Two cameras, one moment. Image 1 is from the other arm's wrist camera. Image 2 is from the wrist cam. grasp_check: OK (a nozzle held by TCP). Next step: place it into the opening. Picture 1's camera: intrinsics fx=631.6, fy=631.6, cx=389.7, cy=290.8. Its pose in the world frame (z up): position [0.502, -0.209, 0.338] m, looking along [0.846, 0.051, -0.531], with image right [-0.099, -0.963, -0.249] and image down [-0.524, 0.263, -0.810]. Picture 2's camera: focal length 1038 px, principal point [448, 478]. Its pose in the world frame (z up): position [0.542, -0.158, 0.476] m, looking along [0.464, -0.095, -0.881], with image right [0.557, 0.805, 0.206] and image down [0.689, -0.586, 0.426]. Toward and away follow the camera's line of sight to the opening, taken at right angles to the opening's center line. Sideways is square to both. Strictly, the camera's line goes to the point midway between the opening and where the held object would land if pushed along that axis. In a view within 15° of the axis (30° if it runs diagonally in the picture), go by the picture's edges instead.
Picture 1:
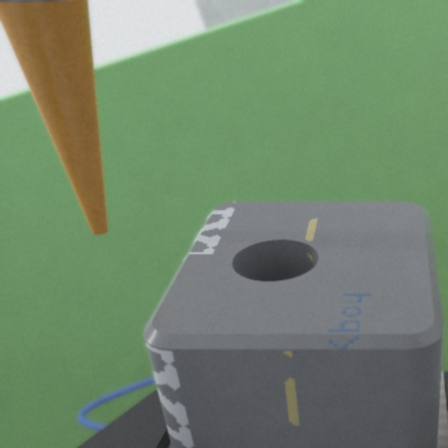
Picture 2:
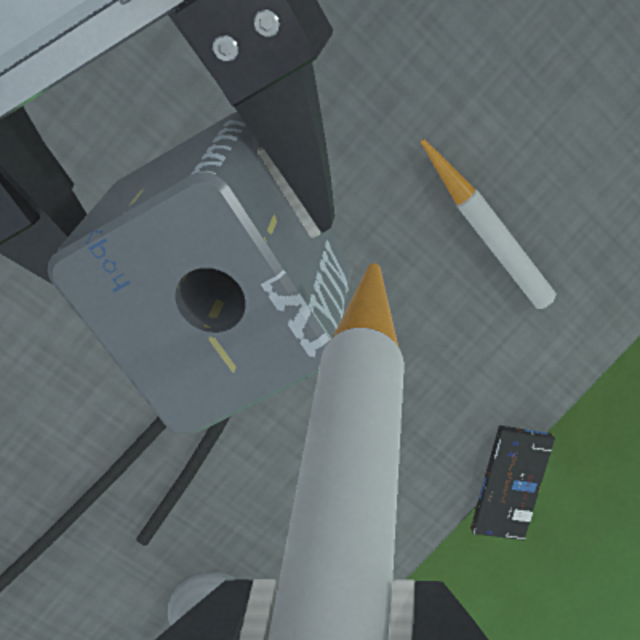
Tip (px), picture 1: [100, 231]
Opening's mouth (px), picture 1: [275, 259]
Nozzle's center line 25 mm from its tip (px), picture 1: [56, 58]
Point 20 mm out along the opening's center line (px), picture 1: [260, 117]
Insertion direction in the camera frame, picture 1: [0.00, 0.85, 0.53]
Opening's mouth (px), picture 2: [210, 300]
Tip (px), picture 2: [374, 269]
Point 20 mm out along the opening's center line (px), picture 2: [185, 354]
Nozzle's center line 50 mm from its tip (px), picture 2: [354, 429]
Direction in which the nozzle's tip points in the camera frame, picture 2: [-0.01, -0.58, 0.82]
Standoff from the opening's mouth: 0.2 mm
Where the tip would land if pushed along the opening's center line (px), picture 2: [374, 268]
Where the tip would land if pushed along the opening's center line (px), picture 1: [100, 232]
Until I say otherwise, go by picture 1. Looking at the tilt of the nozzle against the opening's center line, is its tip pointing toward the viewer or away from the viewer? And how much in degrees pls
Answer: Toward, 1°
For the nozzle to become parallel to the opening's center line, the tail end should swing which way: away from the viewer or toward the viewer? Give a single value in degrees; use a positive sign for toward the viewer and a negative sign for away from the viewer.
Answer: 1
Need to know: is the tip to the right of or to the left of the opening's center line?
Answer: Left
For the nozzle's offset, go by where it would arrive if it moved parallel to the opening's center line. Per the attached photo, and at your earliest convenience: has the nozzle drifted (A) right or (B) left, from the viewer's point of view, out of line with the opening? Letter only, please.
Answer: B
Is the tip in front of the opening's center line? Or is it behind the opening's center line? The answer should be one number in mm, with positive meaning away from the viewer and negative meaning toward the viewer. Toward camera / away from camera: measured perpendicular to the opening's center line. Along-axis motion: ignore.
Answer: 17.2
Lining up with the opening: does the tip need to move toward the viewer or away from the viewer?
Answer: Toward
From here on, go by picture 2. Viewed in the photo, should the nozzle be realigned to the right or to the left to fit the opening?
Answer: Left
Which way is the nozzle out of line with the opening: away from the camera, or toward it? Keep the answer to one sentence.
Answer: It is out of line toward the camera.
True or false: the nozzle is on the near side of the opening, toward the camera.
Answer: True
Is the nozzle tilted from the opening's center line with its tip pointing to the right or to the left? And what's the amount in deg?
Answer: Left, 1°
